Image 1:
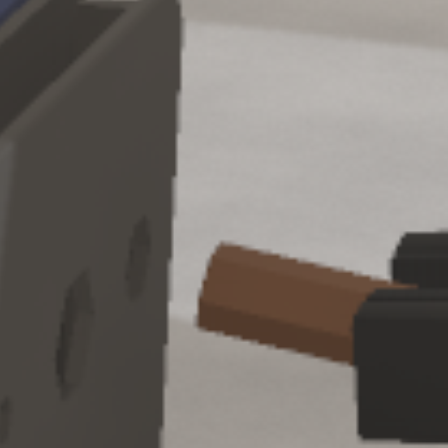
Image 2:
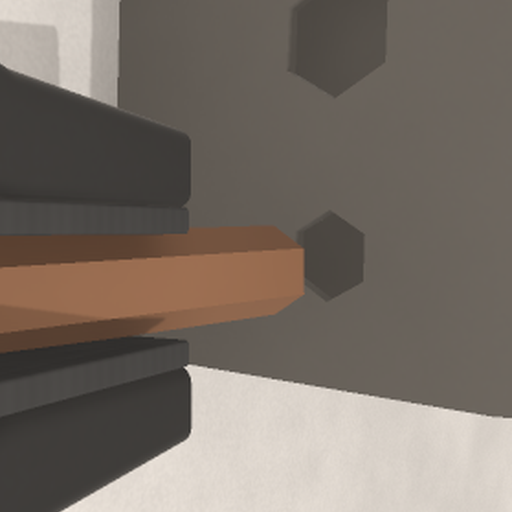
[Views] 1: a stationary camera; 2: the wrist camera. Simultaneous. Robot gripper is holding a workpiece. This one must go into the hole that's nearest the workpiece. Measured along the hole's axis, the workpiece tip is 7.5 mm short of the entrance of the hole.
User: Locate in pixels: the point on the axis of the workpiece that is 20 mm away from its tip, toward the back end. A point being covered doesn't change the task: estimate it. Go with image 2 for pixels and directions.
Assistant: [132, 282]

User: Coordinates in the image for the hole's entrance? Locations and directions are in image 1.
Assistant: [138, 260]

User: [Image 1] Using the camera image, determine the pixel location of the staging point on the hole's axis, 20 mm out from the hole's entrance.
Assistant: [320, 280]

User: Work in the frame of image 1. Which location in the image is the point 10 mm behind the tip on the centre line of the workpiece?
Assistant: [297, 306]

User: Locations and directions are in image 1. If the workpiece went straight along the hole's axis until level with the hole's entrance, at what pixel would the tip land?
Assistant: [140, 277]

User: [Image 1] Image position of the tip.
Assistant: [207, 284]

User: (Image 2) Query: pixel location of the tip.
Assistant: [275, 269]

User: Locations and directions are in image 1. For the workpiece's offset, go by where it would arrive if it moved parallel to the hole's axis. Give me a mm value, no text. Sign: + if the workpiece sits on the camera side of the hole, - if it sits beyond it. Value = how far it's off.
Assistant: -2.2

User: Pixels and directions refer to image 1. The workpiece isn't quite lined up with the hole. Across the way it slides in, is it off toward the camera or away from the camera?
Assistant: away

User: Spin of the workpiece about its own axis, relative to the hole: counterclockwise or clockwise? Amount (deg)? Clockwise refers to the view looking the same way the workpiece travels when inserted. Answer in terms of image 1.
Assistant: 2° counterclockwise

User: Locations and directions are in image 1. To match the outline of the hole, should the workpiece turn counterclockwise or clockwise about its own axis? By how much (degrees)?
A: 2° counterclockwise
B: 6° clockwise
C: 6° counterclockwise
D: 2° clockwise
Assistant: D

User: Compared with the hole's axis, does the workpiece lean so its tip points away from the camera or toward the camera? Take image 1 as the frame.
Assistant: toward

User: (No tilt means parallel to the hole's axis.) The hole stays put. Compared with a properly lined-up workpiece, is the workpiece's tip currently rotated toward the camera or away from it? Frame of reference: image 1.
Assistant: The tip is rotated 4° toward the camera.

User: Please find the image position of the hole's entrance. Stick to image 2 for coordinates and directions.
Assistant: [328, 255]

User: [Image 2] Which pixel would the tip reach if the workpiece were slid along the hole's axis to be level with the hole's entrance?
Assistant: [310, 267]

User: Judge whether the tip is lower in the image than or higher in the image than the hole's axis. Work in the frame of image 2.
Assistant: lower
